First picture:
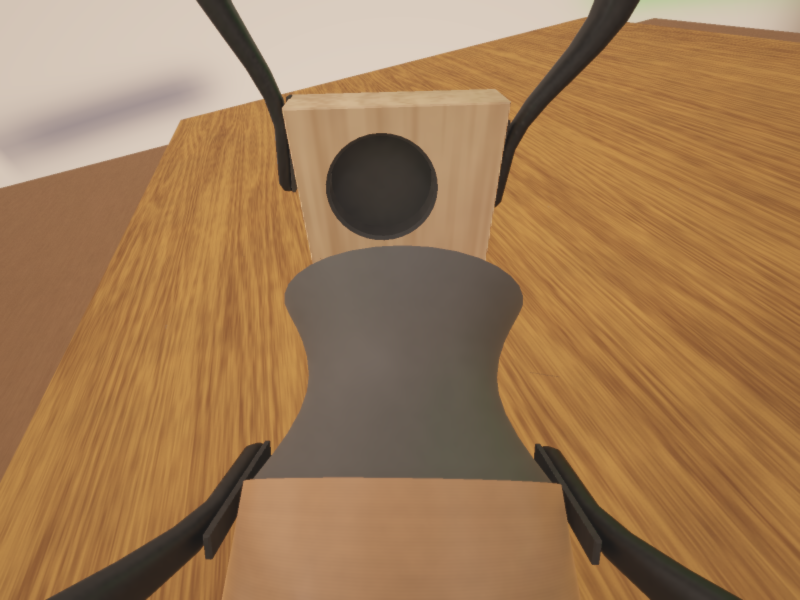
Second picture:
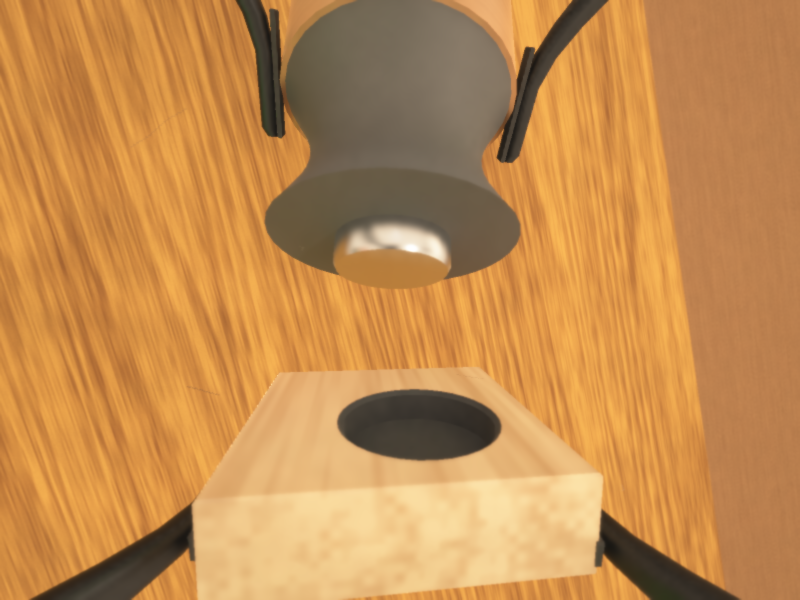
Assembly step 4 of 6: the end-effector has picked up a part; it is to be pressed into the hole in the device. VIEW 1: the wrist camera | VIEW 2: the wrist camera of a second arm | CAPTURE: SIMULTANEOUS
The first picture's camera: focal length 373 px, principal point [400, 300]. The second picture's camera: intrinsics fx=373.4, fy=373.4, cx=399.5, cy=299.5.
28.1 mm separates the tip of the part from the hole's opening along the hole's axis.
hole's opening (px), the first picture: [382, 191]
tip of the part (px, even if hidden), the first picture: [403, 288]
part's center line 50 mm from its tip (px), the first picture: [401, 520]
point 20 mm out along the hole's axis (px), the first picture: [384, 225]
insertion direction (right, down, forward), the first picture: [-0.06, -0.64, 0.77]
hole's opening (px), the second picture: [418, 417]
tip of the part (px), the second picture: [391, 271]
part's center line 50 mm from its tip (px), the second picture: [398, 91]
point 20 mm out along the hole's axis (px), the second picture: [419, 317]
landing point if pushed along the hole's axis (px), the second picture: [391, 393]
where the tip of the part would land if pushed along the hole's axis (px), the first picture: [397, 232]
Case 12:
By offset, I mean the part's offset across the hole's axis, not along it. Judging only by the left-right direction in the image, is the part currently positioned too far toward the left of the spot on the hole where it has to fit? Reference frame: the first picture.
No
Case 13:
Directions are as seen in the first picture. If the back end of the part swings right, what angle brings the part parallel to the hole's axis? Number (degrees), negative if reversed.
5
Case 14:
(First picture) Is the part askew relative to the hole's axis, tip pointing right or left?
right
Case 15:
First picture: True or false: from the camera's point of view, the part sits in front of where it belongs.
False
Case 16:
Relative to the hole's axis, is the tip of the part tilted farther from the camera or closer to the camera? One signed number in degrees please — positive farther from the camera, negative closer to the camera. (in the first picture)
-22
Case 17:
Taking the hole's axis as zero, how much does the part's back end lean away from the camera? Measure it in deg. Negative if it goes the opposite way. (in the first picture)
22
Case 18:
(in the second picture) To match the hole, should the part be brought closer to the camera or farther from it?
Closer
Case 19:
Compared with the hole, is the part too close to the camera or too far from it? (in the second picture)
Too far
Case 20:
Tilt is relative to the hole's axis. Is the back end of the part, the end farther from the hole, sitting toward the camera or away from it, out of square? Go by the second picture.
Away from it
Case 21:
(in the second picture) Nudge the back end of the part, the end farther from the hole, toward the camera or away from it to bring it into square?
Toward the camera
